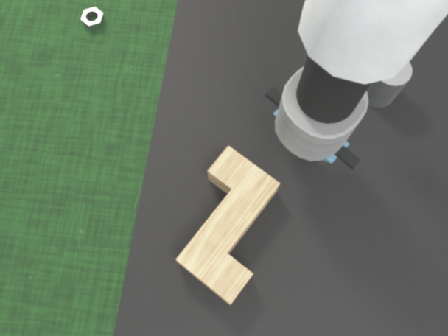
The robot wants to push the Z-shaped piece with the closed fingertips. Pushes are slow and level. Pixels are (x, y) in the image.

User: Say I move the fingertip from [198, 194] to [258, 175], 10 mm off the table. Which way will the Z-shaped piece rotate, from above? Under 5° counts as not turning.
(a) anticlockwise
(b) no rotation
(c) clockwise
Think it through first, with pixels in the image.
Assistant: In the image, it goes mostly right.
The center of mass is at [229, 223].
The push's line passes above the center of mass.
Pushing right, above the center of mass, turns it clockwise.
Answer: c
